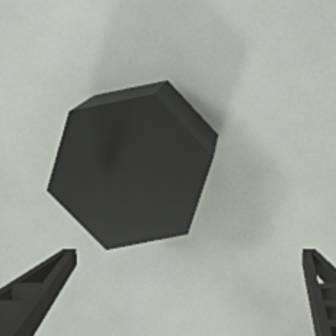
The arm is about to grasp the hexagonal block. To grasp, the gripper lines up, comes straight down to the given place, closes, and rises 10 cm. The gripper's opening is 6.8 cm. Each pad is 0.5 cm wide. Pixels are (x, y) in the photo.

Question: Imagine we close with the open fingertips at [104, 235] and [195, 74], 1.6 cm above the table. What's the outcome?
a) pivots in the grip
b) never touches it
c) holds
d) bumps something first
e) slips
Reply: c
